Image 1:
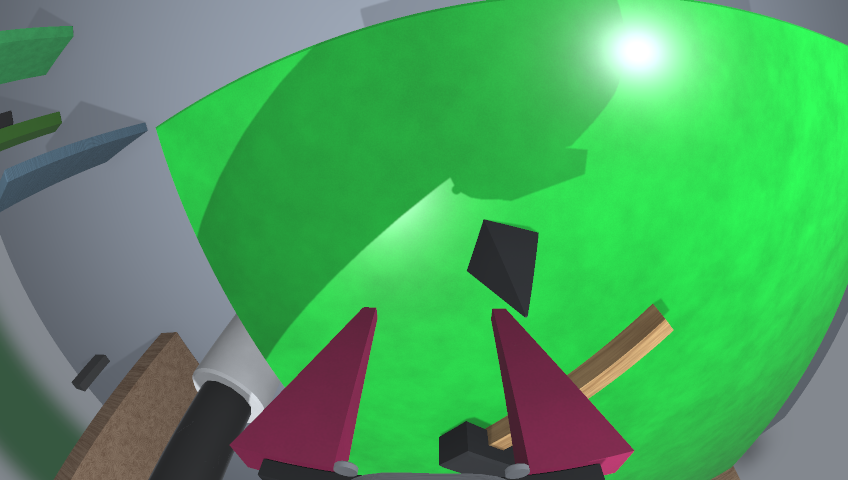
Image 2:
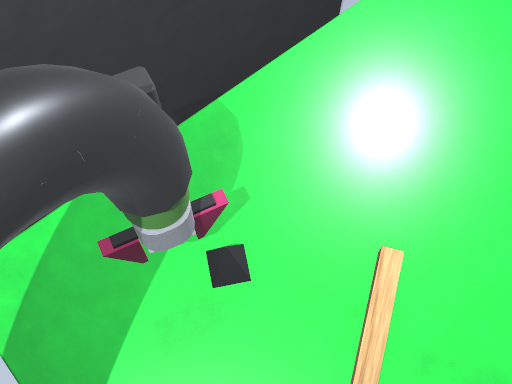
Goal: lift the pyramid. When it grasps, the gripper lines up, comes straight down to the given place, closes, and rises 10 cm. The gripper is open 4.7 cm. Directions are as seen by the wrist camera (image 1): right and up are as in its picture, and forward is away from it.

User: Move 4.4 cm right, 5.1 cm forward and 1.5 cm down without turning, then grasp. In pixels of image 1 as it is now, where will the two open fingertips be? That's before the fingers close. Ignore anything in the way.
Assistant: (467, 318) and (545, 316)

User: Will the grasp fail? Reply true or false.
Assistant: true

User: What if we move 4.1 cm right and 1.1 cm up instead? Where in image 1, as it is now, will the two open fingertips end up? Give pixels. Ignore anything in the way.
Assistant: (477, 286) and (582, 284)

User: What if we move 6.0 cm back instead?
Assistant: (341, 366) and (541, 367)

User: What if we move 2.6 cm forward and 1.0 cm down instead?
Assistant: (384, 319) and (480, 320)

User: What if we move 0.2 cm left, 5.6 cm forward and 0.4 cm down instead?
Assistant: (386, 298) and (468, 299)

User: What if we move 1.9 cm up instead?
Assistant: (376, 266) and (492, 267)

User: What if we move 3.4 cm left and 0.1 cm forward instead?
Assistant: (300, 308) and (408, 313)

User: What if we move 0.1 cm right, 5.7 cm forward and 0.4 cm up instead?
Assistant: (392, 283) and (473, 284)
